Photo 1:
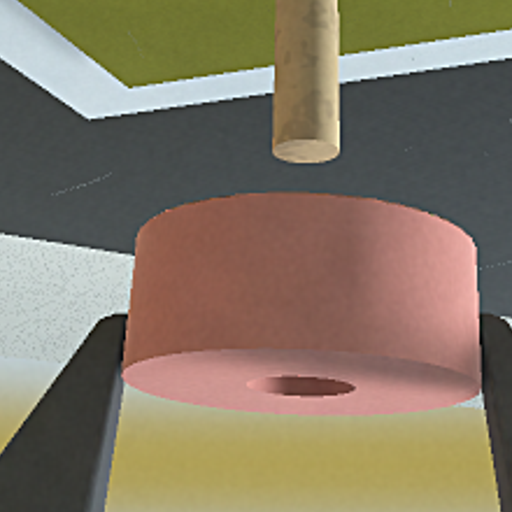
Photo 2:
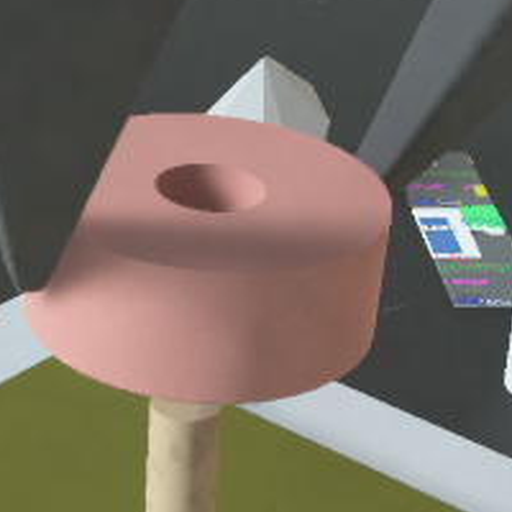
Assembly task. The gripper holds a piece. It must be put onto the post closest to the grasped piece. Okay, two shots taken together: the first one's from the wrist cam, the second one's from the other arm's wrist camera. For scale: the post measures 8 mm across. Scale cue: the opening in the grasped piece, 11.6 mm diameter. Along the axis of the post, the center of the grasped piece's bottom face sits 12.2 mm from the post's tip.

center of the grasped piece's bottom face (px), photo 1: x=305, y=248
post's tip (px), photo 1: x=306, y=151
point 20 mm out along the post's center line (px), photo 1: x=305, y=321
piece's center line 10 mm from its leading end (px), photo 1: x=302, y=338
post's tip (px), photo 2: x=186, y=402
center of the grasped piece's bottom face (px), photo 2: x=198, y=312
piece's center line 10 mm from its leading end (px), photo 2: x=206, y=230
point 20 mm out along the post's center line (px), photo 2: x=194, y=242
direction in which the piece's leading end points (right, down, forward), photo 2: [-0.07, 0.87, 0.48]
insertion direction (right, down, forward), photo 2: [-0.04, 0.88, 0.48]
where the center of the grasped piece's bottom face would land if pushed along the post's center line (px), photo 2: x=192, y=408
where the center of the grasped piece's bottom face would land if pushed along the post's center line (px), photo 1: x=306, y=147
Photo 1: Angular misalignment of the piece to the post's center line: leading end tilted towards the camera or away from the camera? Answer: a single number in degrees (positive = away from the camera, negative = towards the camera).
1.2
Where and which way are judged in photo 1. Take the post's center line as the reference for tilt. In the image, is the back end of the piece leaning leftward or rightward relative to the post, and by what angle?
Leftward, 1.7°
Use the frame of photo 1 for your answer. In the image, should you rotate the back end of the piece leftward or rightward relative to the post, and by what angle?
Rightward, 1.7°
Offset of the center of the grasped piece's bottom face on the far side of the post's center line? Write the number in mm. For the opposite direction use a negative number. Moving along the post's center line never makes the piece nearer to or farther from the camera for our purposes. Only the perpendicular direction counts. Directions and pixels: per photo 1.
-1.5
